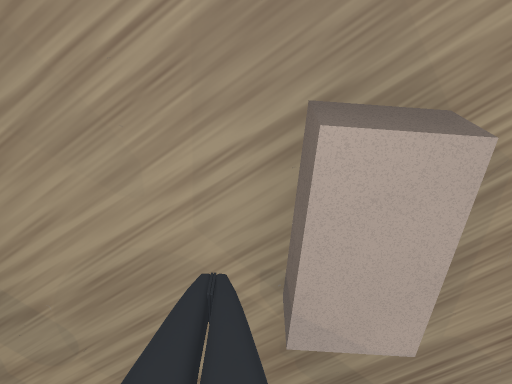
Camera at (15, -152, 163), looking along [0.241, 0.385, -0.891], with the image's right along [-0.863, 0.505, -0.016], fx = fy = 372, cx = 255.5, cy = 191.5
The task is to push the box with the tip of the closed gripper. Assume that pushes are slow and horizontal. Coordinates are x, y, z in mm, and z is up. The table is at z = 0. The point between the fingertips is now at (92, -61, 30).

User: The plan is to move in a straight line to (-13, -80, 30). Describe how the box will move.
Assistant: It slides, and turns clockwise by about 35° (seen from above).

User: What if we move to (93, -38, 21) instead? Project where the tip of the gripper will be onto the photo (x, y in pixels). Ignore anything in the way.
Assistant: (239, 305)
